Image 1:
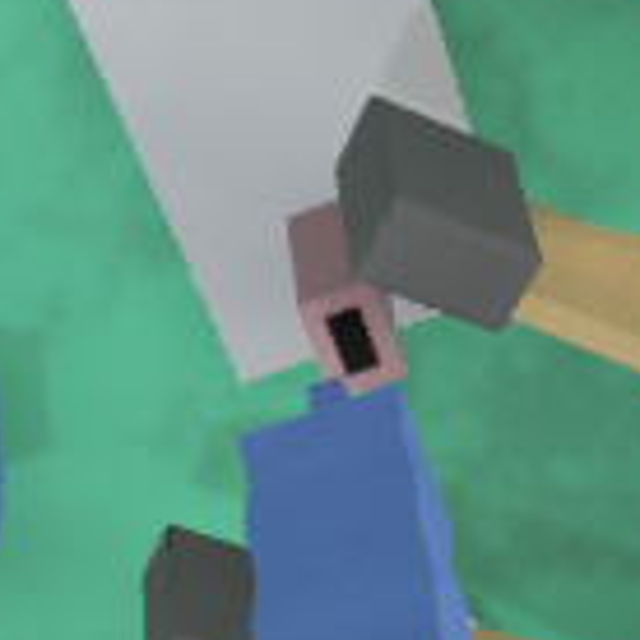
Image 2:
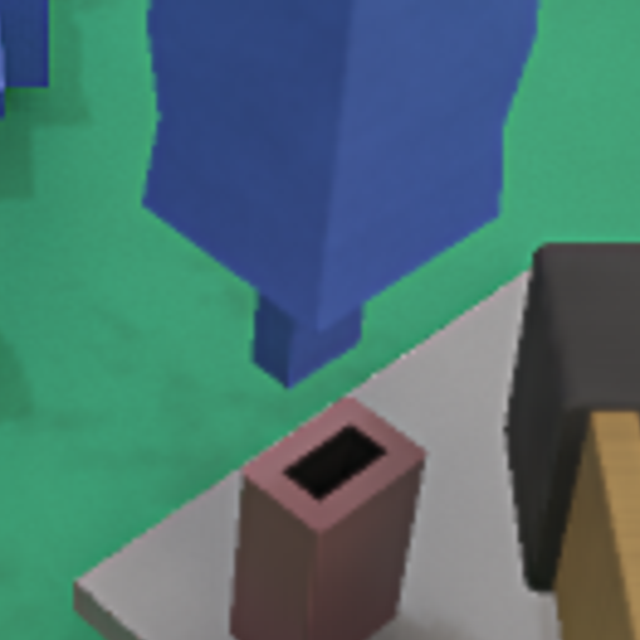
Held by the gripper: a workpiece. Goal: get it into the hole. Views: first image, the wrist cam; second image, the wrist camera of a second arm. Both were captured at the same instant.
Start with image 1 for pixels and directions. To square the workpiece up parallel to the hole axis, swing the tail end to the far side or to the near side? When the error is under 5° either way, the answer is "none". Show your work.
Tip at x=335, y=408
30 mm back along its center line: x=358, y=567
If it were straight, that would be at x=358, y=567
The difference has a component of 0.0 px to the near side
At about 8.02 px/mm, that's 0.0 / 8.02 = 0.0 mm
Its tail end leans asin(0.0 / 30) = 0° that way
=> none
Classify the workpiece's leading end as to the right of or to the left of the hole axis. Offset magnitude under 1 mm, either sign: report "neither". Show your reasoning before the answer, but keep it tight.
Tip at x=335, y=408, hole at x=352, y=341
Gap along the axis ≈ 10.6 mm
Pushed straight in, it lands at x=328, y=359
Its miss has a component of 27.1 px left
Scale that way ≈ 8.65 px/mm
Offset = 27.1 / 8.65 = 3.1 mm
=> Left
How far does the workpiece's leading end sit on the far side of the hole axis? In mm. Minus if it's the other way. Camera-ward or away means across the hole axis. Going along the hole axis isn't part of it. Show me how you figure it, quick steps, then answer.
Image 1: tip at x=335, y=408, hole at x=352, y=341
Image 2: tip at x=305, y=353, hole at x=335, y=461
Let g be the gap along the axis, d the offset away from image 1's camera, and s the offset to the right in image 1
s ≈ -3.1 mm
In image 1 it looks 6.8 mm out along the axis: 0.5 g + 0.87 d + 0.01 s = 6.8
In image 2 it looks 8.1 mm out along the axis: 0.68 g - 0.48 d - 0.56 s = 8.1
Solving: g = 10.6 mm, d = 1.8 mm
=> 1.8
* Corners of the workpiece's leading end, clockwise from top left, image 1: x=307, y=386, x=340, y=374, x=362, y=430, x=330, y=441
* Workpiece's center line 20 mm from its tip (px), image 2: x=328, y=153
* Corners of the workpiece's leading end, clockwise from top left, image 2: x=252, y=363, x=322, y=318, x=357, y=344, x=288, y=390
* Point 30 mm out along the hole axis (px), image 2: x=373, y=177
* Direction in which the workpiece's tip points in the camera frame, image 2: [-0.04, 0.69, 0.73]
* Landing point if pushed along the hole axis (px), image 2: x=295, y=445
